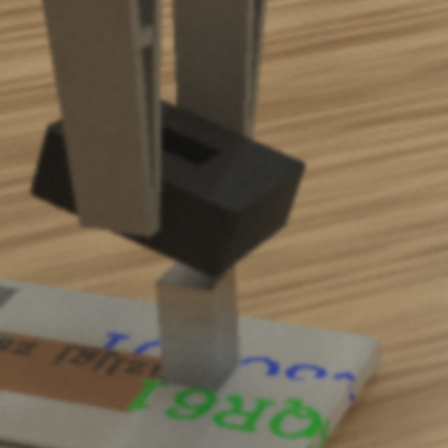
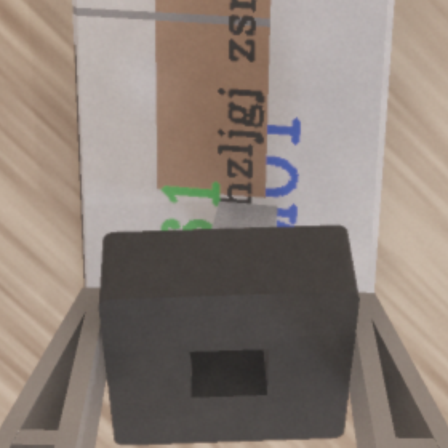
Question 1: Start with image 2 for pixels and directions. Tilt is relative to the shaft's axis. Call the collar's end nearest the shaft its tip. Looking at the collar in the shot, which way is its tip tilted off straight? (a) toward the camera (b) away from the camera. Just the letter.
a
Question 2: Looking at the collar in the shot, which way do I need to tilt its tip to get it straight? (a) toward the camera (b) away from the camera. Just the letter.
b
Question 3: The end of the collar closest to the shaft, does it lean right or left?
It leans left.
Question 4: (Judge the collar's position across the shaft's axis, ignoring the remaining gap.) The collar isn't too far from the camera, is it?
No, it isn't.
